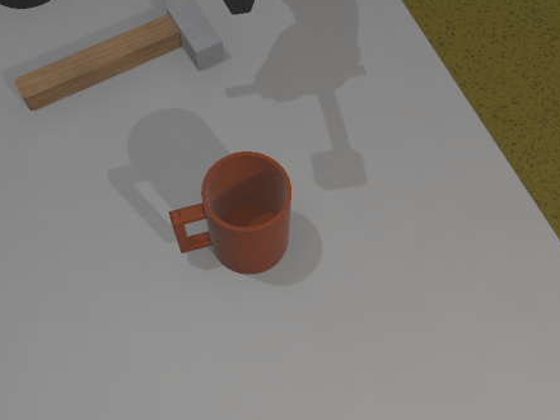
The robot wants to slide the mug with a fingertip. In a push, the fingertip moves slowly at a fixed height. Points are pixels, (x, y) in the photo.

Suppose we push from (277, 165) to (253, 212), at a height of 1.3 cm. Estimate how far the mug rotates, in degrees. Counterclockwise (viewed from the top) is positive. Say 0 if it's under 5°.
0
